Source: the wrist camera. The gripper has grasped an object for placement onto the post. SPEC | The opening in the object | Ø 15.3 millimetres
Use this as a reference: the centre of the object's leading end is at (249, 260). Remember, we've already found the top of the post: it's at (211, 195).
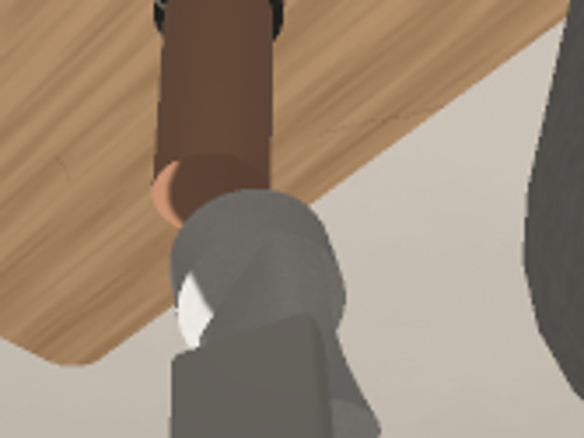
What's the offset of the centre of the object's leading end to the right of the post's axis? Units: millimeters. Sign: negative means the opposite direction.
+5
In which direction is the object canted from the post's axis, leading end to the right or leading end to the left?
Left
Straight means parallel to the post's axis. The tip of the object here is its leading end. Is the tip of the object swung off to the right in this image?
No.
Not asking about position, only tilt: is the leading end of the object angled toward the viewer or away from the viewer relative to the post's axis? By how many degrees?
Away, 19 degrees
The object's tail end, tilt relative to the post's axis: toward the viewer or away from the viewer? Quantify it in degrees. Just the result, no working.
Toward, 19 degrees
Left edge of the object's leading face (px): (168, 264)
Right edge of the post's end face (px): (270, 197)
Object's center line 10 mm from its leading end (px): (261, 304)
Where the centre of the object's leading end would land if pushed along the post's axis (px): (251, 194)
